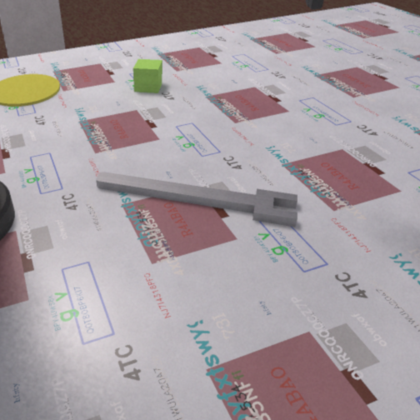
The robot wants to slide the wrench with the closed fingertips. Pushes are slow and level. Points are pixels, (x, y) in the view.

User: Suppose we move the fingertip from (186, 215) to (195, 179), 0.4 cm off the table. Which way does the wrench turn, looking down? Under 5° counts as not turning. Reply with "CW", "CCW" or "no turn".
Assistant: CW
